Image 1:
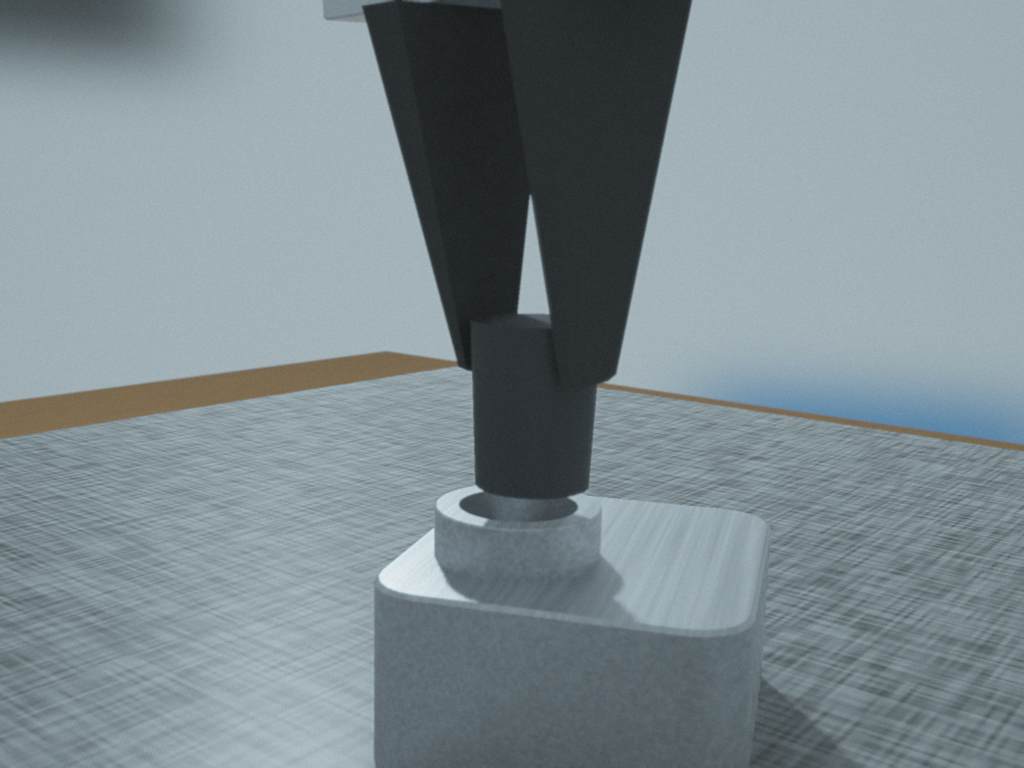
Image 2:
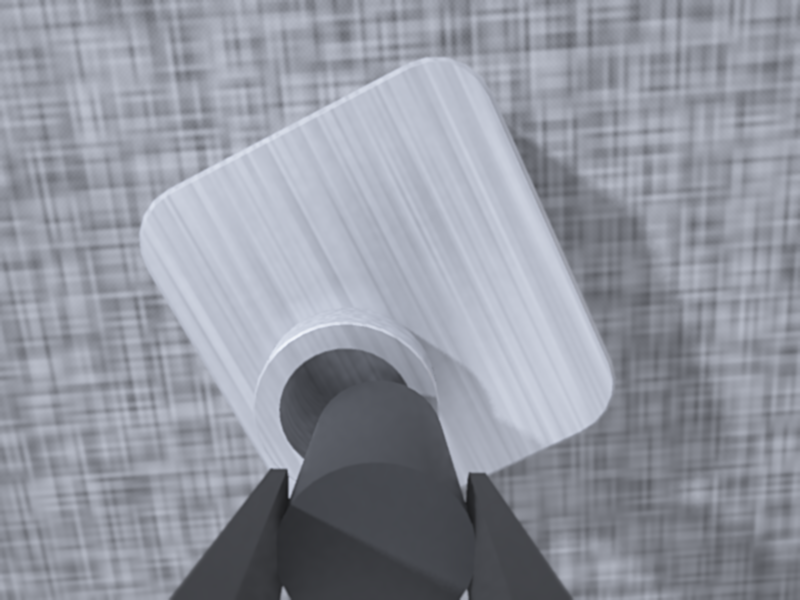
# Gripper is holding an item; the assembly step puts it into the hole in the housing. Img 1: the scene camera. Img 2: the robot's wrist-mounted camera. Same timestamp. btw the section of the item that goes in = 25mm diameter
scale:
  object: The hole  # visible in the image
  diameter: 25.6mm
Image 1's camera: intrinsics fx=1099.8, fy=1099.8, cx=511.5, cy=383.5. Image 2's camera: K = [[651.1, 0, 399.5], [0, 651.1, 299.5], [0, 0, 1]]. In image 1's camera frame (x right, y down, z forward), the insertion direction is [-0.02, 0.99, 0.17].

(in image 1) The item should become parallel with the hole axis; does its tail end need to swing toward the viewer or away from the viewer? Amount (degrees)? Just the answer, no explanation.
0 degrees
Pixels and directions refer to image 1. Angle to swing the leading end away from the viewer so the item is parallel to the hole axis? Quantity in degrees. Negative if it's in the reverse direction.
0
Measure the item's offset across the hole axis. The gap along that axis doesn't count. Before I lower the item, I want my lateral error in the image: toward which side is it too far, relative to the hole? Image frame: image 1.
The right.
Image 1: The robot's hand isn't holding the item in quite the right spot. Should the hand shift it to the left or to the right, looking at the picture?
It should shift it to the left.
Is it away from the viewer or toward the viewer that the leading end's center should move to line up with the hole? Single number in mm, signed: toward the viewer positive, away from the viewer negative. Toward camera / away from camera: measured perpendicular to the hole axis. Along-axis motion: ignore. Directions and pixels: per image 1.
-6.4
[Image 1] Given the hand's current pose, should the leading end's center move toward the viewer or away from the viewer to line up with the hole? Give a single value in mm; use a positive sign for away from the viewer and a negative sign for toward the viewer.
6.4
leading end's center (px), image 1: (531, 484)
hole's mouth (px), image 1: (518, 504)
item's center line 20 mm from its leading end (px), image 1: (534, 388)
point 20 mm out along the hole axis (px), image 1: (520, 412)
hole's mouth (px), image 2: (346, 412)
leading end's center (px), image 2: (379, 441)
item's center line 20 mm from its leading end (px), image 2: (377, 499)
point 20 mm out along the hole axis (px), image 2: (339, 461)
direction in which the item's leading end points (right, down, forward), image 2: [-0.02, -0.23, 0.97]
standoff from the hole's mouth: 6.3 mm
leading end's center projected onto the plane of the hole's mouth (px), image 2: (379, 426)
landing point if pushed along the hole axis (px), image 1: (531, 513)
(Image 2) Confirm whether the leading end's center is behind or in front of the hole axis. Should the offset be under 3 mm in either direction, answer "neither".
neither
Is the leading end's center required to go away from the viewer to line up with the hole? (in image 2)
no
